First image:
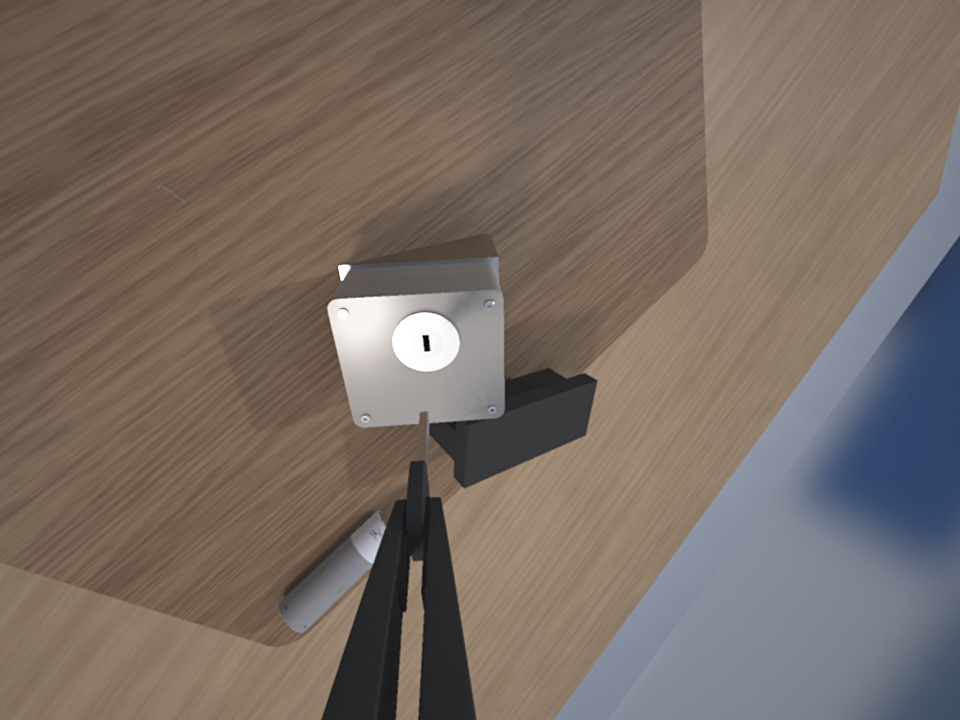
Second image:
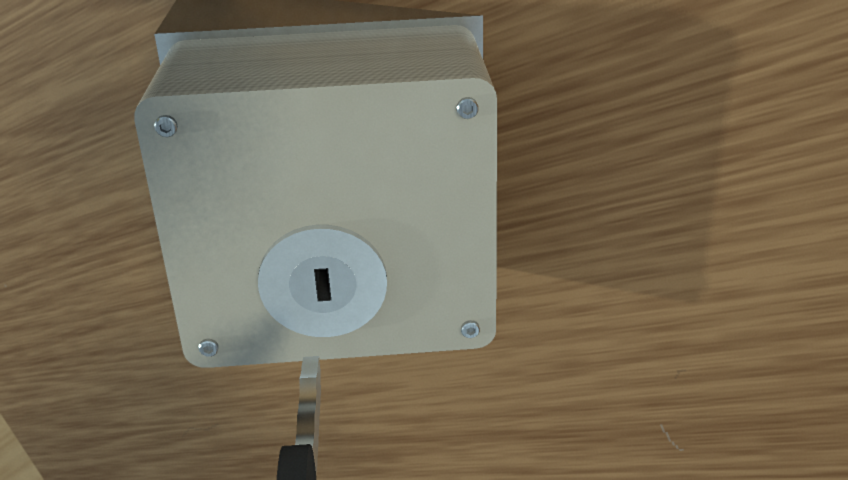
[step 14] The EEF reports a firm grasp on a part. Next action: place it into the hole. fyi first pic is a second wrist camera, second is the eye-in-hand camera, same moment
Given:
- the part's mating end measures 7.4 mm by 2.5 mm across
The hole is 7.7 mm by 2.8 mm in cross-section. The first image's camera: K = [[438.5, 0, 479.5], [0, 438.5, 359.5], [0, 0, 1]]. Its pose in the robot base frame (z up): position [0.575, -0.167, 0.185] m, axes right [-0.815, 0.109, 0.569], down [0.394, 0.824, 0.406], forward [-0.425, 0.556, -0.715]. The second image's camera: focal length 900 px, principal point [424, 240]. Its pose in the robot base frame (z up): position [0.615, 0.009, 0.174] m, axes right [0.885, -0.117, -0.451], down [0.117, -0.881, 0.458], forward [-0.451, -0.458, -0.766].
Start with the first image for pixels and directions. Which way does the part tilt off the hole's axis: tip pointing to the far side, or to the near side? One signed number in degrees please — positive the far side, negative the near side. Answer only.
-1

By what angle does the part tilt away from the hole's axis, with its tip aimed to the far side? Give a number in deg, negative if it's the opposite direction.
-1

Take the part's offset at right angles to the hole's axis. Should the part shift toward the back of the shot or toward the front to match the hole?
Toward the front

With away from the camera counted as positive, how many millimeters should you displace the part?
-7.6 mm

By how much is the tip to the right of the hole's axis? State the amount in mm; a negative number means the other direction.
1.3

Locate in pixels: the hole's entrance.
[426, 343]

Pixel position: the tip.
[425, 414]

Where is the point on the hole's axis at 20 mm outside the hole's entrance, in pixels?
[424, 370]

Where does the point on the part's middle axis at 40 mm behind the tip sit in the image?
[419, 515]

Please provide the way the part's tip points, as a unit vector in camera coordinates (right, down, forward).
[-0.07, -0.53, 0.85]

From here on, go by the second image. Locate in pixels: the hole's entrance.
[322, 284]

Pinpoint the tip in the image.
[311, 361]

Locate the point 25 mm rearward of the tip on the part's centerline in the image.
[304, 470]

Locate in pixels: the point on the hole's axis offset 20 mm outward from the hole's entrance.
[319, 344]

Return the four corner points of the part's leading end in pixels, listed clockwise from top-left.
[303, 356], [319, 355], [320, 367], [304, 368]

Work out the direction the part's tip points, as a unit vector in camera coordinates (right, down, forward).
[-0.07, -0.48, 0.88]

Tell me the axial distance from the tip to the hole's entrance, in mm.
35.2 mm

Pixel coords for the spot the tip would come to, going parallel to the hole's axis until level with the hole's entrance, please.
[318, 251]

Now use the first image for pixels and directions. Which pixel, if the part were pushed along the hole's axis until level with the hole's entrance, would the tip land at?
[428, 360]
